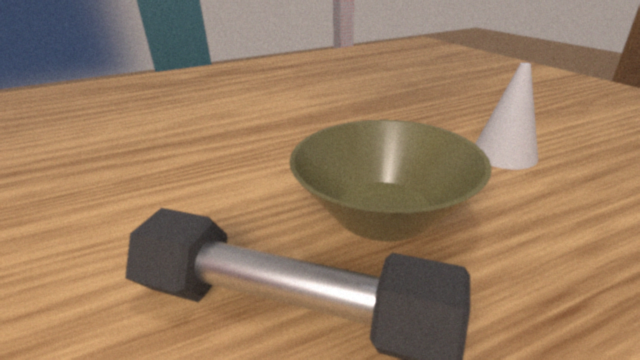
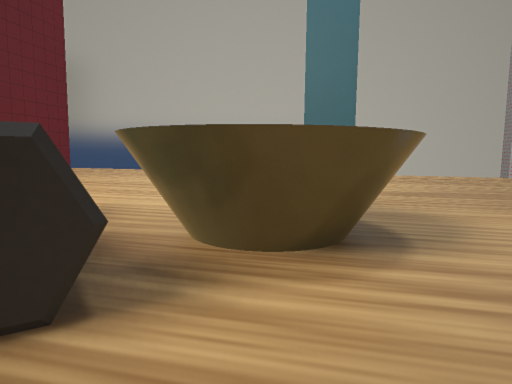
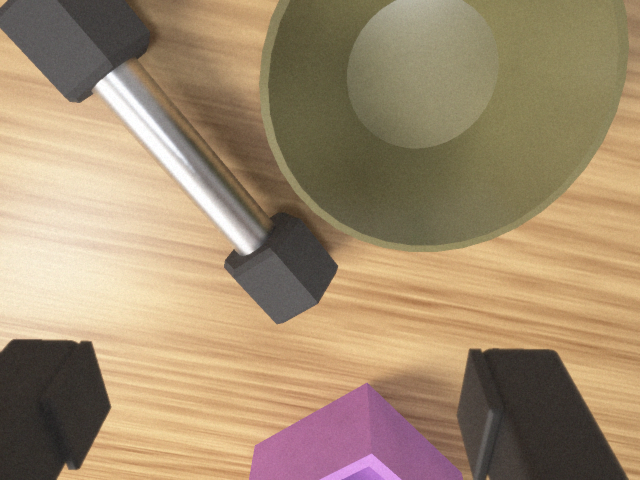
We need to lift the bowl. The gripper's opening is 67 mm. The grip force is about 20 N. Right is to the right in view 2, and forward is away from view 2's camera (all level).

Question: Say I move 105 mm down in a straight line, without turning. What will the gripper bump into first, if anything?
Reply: Nothing
